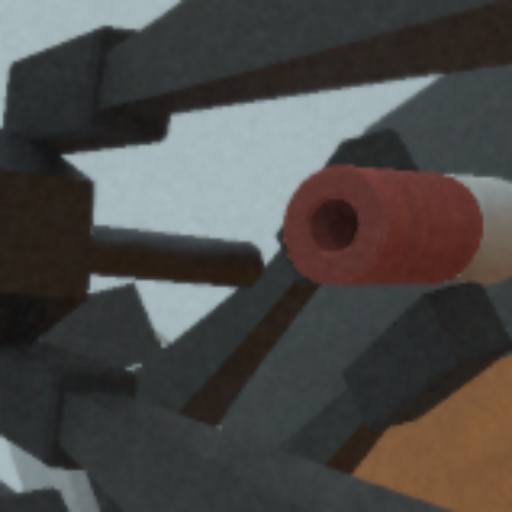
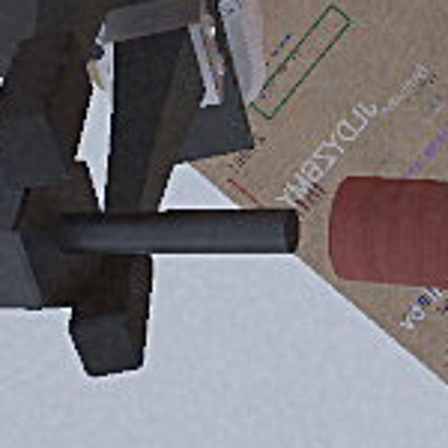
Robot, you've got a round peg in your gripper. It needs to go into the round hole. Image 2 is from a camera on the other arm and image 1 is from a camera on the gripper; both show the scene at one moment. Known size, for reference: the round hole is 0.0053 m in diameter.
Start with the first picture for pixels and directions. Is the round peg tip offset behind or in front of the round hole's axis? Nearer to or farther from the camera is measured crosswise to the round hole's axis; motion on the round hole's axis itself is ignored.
Behind

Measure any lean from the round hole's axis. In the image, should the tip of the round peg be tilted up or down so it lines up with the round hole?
up

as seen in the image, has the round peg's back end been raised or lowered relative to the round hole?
it's been raised.

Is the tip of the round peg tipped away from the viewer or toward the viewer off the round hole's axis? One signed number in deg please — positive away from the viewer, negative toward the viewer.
-2.9
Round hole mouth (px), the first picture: [331, 225]
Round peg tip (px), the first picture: [244, 265]
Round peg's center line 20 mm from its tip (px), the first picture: [97, 250]
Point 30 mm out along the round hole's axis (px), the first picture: [111, 217]
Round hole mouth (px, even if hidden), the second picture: [344, 227]
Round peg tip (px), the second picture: [292, 230]
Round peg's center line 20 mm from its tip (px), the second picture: [127, 232]
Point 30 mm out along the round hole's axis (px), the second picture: [114, 211]
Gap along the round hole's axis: 3 mm
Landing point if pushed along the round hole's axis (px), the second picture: [317, 232]
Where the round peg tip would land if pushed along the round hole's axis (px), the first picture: [262, 265]

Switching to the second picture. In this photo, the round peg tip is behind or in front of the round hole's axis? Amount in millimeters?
9 mm in front
